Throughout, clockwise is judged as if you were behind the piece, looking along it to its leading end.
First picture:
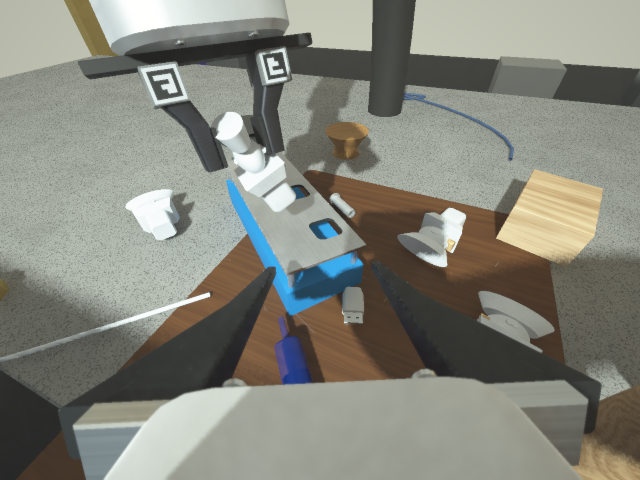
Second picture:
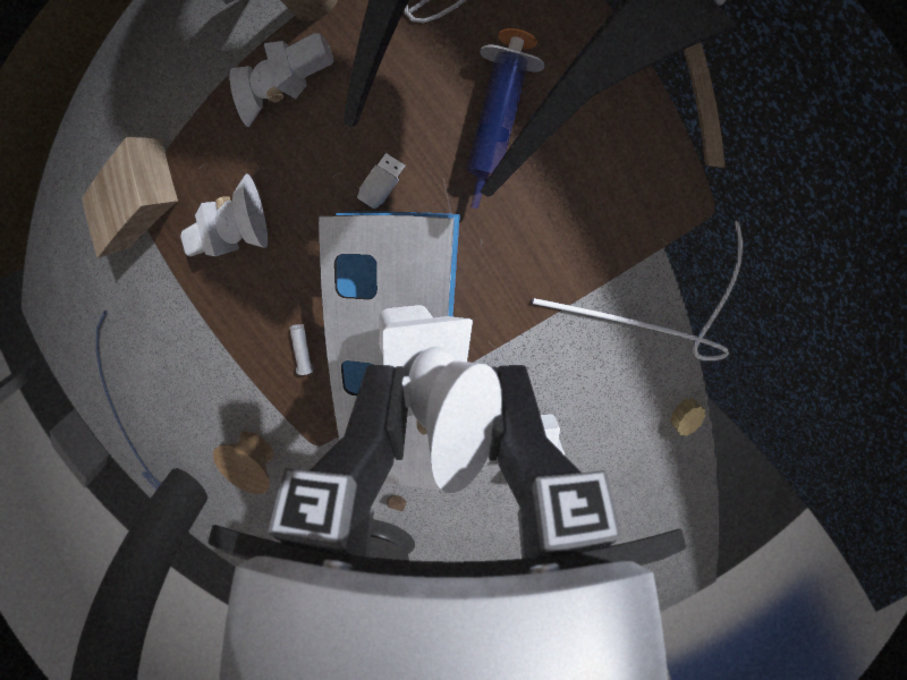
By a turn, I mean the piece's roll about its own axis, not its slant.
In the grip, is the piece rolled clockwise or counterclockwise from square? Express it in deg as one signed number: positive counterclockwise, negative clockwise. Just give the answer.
-6
